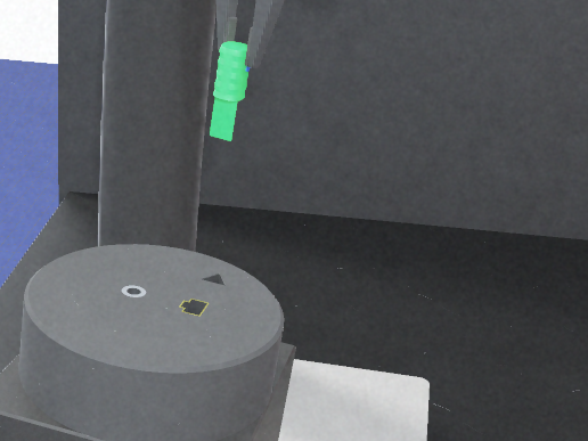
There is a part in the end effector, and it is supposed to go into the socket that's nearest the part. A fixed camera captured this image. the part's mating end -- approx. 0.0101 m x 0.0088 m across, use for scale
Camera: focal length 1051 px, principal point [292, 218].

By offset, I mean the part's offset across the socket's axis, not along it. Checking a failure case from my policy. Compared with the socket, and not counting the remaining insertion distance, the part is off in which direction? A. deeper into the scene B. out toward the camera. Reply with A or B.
A
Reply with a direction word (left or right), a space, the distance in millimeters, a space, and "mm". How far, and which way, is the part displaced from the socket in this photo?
left 6 mm
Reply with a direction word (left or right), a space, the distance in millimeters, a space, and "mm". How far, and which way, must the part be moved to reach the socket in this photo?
right 6 mm
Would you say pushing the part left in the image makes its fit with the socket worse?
Yes
